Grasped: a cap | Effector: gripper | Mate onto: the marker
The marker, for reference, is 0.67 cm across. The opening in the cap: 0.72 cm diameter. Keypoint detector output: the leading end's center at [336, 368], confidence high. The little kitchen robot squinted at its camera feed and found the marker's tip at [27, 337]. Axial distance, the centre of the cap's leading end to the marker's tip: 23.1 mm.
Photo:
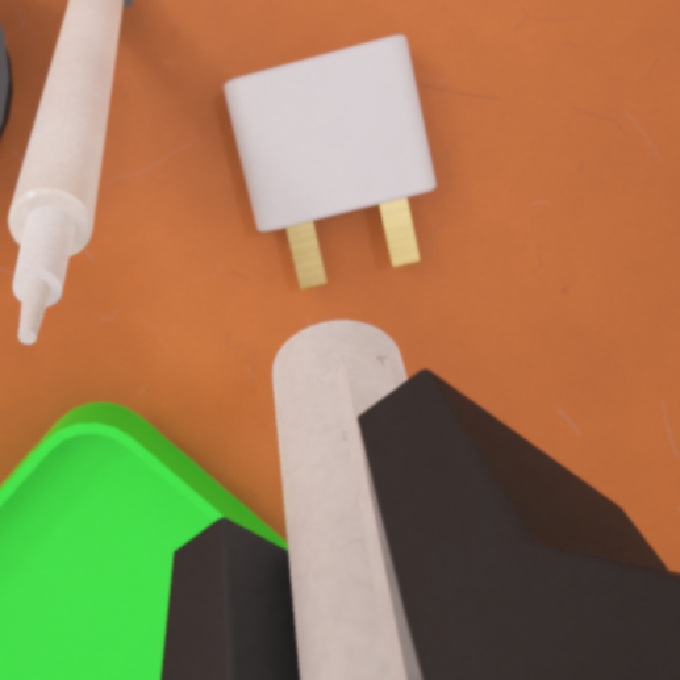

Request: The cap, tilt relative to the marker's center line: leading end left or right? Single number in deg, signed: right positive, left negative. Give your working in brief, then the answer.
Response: Leading end at [336, 368]
20 mm back along its center line: [374, 576]
If it were straight, that would be at [383, 580]
The difference has a component of 10.5 px left
At about 15.72 px/mm, that's 10.5 / 15.72 = 0.7 mm
Its tail end leans asin(0.7 / 20) = 2° that way, so its leading end points right
=> +2

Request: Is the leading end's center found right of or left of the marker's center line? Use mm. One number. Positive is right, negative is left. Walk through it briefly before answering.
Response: Leading end at [336, 368], marker at [27, 337]
Gap along the axis ≈ 23.1 mm
Pushed straight on, it lands at [302, 217]
Its miss has a component of 271.3 px right
Scale that way ≈ 9.15 px/mm
Offset = 271.3 / 9.15 = 29.7 mm
=> +29.7

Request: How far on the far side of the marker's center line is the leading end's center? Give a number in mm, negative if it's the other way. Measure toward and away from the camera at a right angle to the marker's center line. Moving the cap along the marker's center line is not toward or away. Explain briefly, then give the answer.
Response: Leading end at [336, 368], marker at [27, 337]
Gap along the axis ≈ 23.1 mm
Pushed straight on, it lands at [302, 217]
Its miss has a component of 126.5 px towards the camera
Scale that way ≈ 7.37 px/mm
Offset = 126.5 / 7.37 = 17.2 mm
=> -17.2

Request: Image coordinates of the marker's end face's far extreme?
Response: [27, 343]

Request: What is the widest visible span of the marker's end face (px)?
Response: 18 px

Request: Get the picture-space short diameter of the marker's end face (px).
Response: 13 px

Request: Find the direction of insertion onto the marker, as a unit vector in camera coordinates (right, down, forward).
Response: [0.00, -0.63, 0.78]

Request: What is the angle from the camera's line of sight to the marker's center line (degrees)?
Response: 41°

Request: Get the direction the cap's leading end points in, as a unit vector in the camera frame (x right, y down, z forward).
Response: [0.03, -0.61, 0.79]
